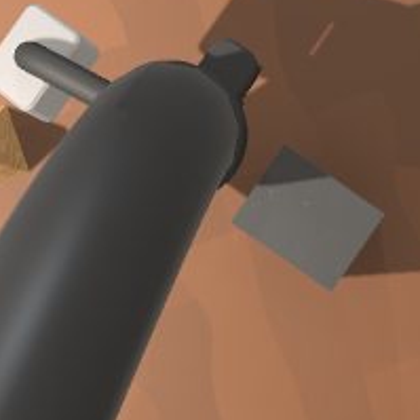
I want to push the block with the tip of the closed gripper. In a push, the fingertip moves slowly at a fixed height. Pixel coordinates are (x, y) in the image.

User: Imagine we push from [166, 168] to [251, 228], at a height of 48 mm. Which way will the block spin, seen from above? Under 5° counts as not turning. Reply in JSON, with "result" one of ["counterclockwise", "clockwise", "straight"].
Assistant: {"result": "counterclockwise"}
